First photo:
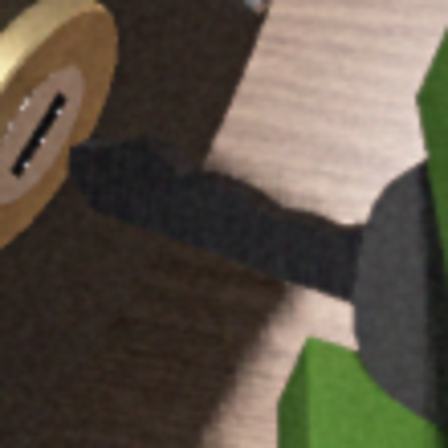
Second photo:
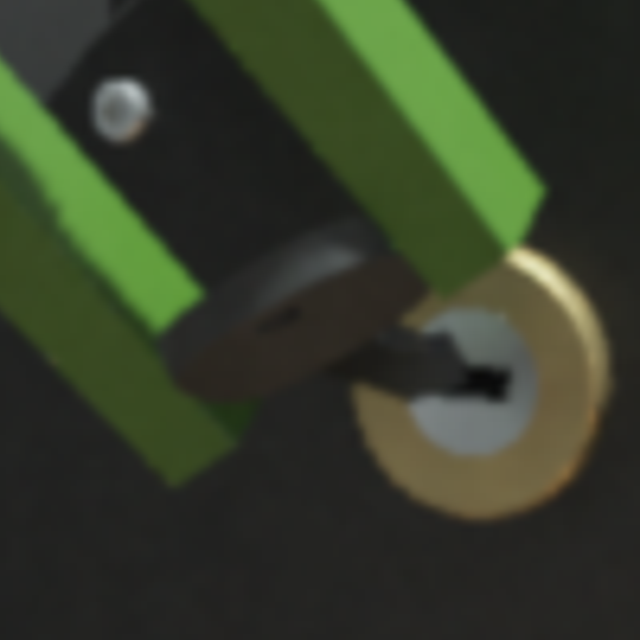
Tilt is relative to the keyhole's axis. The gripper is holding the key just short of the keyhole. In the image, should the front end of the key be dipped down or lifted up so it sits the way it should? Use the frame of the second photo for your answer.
up
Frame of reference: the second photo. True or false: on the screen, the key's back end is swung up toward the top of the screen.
True
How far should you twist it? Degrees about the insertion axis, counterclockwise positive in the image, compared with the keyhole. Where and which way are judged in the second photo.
-34
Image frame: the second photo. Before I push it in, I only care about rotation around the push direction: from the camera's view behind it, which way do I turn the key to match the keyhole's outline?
Clockwise
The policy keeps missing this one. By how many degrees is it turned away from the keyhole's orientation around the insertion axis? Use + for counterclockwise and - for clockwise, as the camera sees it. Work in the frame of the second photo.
34°
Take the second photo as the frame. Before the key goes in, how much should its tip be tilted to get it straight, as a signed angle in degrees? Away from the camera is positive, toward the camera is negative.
-10°
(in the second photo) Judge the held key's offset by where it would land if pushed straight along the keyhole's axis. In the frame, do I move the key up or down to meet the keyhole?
down
